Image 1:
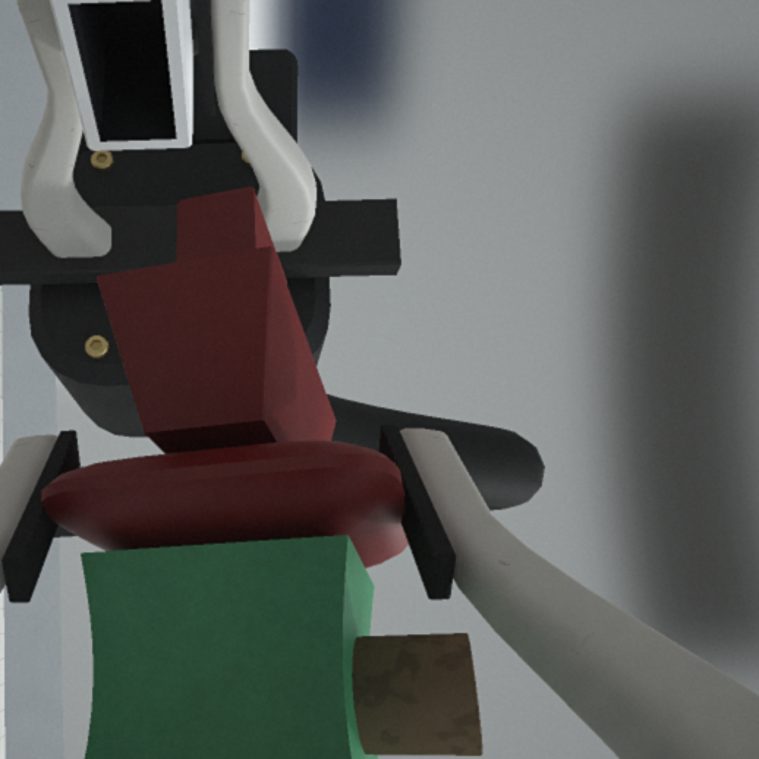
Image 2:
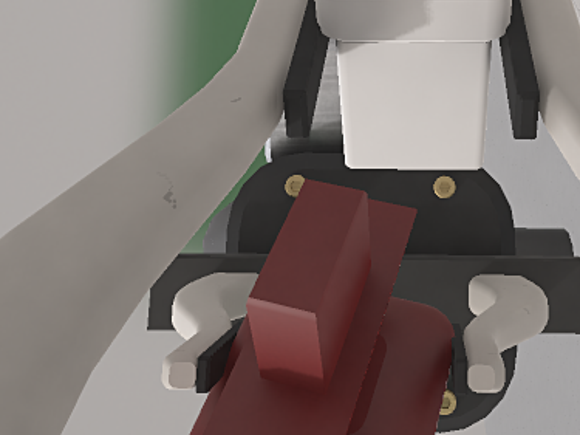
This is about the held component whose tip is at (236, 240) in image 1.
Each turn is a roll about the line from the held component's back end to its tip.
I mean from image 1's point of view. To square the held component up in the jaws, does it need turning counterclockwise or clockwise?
clockwise

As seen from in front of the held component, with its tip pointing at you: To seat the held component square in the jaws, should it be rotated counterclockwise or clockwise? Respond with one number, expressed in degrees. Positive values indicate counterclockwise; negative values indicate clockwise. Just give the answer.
14

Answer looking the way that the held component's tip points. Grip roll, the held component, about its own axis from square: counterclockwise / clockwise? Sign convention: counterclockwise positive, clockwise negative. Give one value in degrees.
14

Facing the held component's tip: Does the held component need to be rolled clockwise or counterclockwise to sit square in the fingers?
counterclockwise
